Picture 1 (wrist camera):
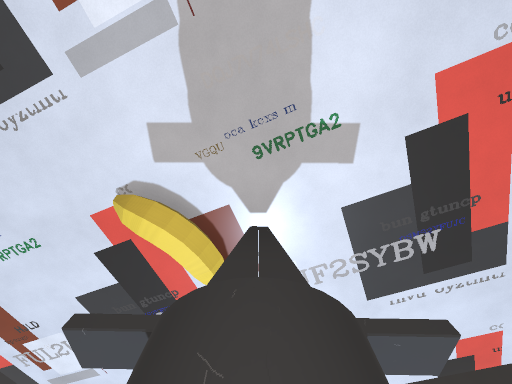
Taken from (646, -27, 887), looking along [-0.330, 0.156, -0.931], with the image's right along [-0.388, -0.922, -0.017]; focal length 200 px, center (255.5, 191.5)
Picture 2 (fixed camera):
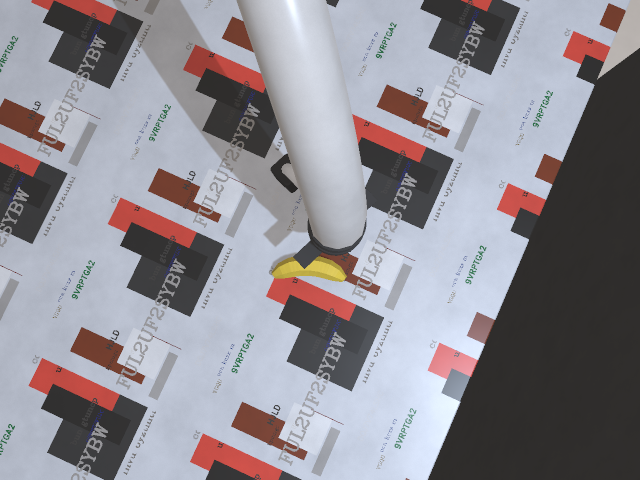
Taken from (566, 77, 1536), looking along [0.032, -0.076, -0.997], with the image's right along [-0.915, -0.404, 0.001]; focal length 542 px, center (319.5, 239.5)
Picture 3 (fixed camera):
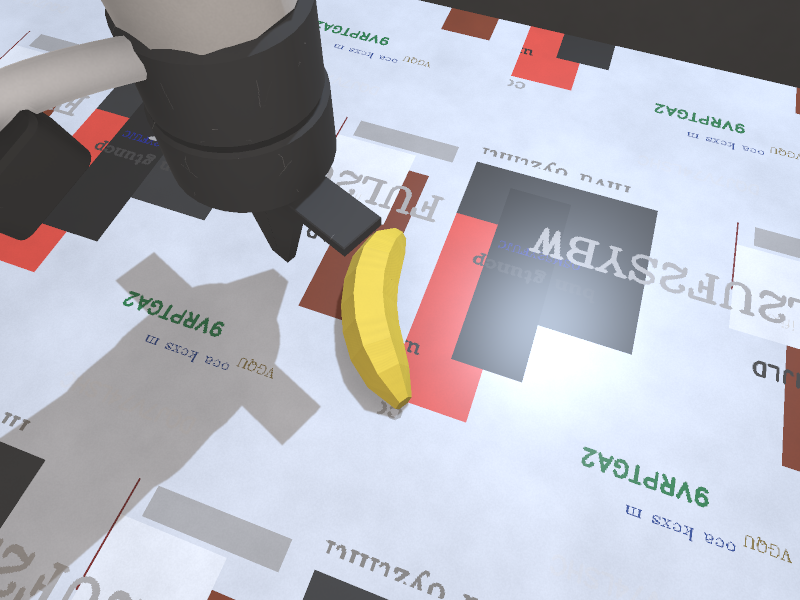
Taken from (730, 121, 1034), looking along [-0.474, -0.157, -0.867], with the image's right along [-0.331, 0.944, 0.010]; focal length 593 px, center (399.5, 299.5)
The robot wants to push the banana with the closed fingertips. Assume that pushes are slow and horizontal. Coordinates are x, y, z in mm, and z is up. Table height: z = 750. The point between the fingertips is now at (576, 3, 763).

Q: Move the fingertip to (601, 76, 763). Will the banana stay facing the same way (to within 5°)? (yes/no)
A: no
